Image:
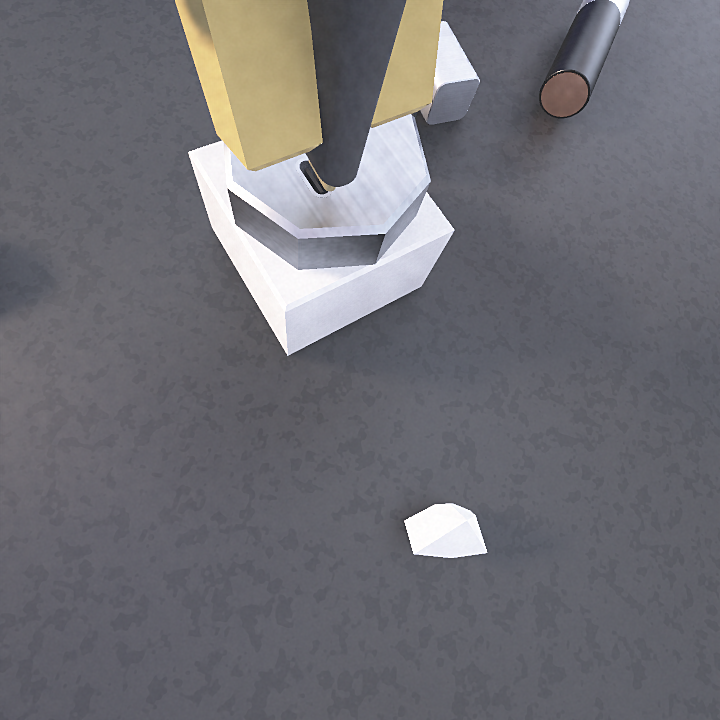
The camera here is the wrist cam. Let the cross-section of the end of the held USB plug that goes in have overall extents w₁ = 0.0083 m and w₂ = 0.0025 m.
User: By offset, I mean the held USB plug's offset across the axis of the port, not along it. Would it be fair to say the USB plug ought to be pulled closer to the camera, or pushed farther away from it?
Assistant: pushed

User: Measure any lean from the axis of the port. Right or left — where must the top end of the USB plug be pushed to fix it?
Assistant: It must be pushed to the left.

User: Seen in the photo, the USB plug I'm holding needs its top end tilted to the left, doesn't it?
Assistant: Yes

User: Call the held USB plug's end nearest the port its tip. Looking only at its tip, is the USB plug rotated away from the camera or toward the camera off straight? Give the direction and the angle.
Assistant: Away from the camera, 9.2°

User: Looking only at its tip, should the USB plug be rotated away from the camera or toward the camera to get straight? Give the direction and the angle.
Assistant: Toward the camera, 9.2°

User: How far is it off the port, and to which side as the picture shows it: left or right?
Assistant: 1.5 mm to the right
